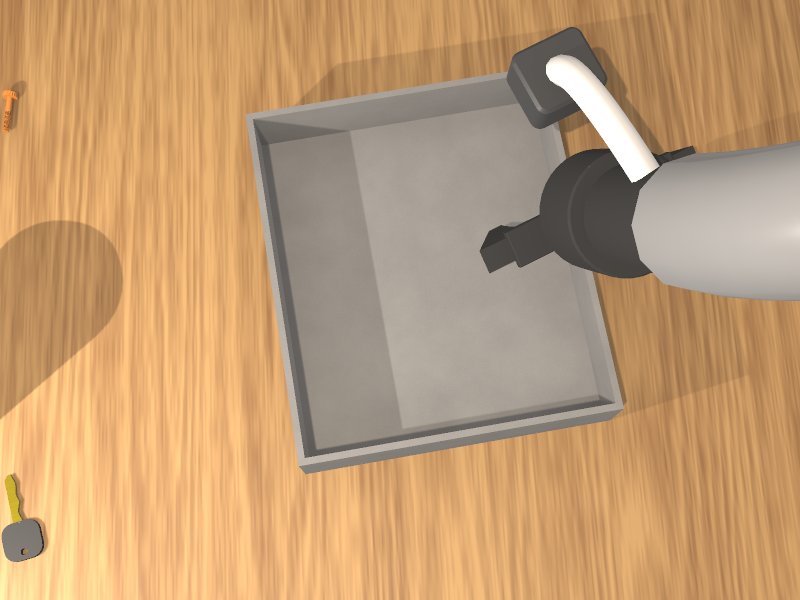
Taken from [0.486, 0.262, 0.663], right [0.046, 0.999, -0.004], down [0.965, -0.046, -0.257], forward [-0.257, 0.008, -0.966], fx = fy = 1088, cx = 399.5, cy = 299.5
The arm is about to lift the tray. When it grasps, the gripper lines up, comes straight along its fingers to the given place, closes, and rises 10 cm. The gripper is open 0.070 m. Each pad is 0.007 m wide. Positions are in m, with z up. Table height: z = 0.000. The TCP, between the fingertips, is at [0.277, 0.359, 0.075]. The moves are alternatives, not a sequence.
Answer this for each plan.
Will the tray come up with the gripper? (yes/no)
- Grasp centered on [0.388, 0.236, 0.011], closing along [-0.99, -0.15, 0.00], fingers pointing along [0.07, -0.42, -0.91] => yes
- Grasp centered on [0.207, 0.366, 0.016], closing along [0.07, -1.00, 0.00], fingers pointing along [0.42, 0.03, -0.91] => yes
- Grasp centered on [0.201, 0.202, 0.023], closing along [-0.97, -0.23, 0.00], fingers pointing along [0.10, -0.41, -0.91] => yes
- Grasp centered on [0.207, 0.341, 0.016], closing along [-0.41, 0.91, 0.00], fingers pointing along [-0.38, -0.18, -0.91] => yes
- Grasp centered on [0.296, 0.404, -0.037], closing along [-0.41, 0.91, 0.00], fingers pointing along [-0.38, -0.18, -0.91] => no
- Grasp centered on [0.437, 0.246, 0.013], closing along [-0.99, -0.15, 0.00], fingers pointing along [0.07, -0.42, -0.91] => yes
